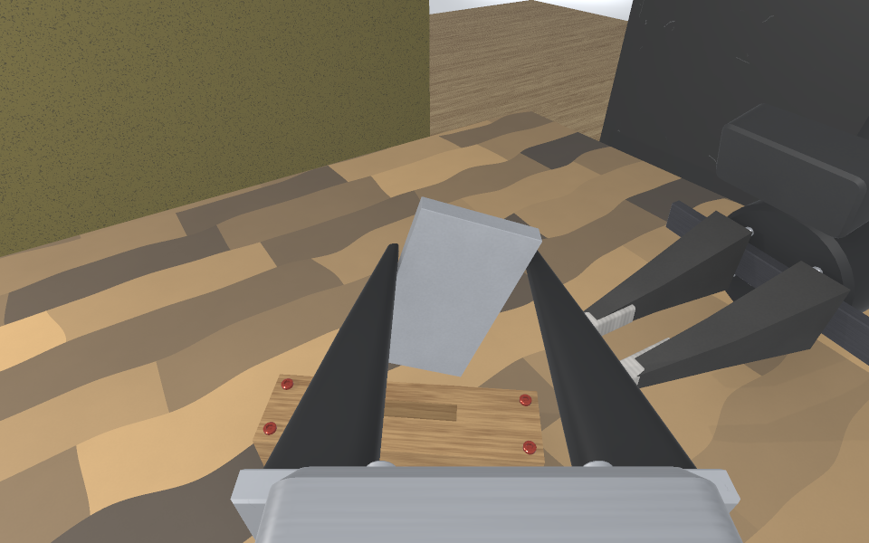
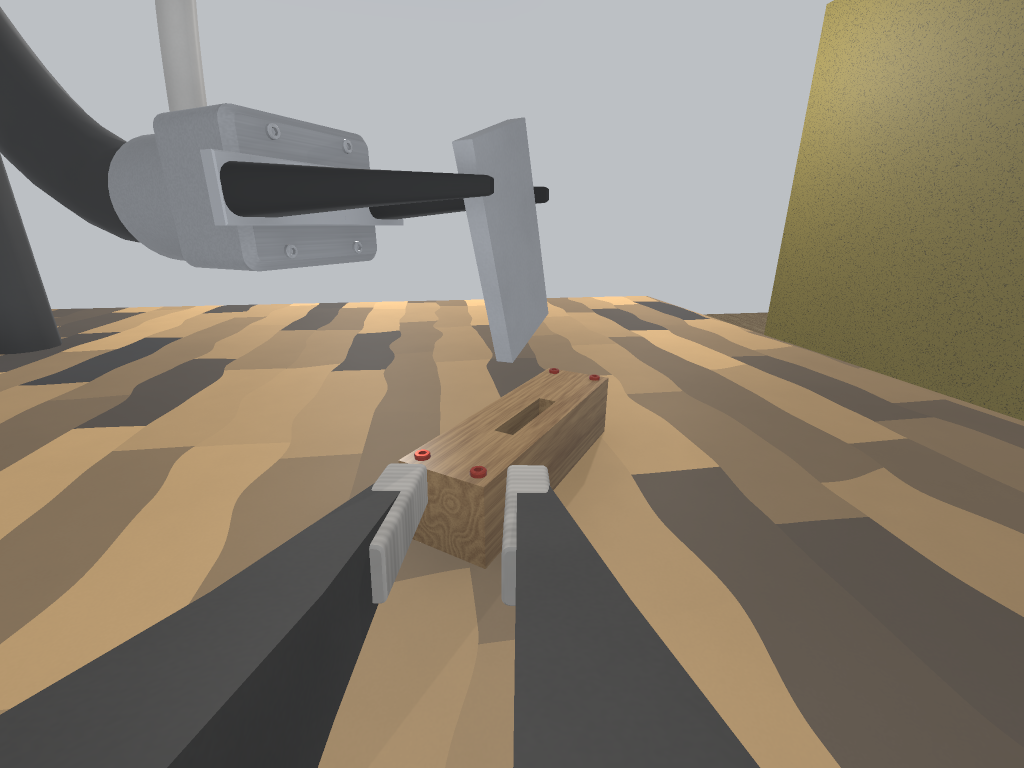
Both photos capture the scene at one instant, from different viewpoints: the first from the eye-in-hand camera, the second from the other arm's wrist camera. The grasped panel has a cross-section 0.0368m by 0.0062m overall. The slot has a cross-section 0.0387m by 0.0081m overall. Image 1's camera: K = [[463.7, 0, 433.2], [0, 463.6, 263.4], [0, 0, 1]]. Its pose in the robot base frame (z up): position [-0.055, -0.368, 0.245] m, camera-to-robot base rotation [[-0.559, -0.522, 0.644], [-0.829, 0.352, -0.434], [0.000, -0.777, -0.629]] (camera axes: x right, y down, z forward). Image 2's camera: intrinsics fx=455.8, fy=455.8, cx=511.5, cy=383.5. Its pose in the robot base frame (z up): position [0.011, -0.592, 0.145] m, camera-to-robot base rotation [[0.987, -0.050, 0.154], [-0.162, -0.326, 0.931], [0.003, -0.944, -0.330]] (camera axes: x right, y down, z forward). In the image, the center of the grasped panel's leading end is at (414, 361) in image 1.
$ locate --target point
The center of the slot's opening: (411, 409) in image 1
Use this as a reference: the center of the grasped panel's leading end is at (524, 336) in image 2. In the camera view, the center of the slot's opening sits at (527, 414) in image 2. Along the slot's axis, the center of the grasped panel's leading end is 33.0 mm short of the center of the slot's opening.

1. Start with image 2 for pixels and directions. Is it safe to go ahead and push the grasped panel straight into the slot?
No. Swing the grasped panel's tail end 8 degrees to the right and 16 degrees further from the camera, pivoting on its tip. Twist it 5 degrees clockwise, as seen from its tail end. Shift the grasped panel 2 mm to the right and 2 mm further from the camera. Then guide it straight in.

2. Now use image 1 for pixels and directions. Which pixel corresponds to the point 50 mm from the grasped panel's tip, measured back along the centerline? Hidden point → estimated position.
(459, 267)

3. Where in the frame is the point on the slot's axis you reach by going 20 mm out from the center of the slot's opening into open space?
(410, 380)

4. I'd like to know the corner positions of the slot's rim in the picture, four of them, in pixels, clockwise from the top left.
(368, 398), (457, 404), (456, 421), (365, 414)

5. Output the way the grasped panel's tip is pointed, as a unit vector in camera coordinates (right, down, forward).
[-0.31, 0.72, 0.62]

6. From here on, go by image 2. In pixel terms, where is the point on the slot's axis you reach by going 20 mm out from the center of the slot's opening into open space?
(528, 367)

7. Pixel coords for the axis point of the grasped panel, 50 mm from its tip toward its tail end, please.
(502, 198)

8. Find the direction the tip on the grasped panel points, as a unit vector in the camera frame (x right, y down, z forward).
[0.15, 0.81, 0.56]

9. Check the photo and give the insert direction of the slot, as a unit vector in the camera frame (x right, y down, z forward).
[0.00, 0.94, 0.33]

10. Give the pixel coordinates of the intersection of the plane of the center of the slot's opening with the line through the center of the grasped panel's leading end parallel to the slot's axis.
(523, 416)

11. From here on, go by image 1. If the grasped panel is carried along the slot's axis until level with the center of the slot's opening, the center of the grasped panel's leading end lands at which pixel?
(416, 411)

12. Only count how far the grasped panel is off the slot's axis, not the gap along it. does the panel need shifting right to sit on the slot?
no

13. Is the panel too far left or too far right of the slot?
right
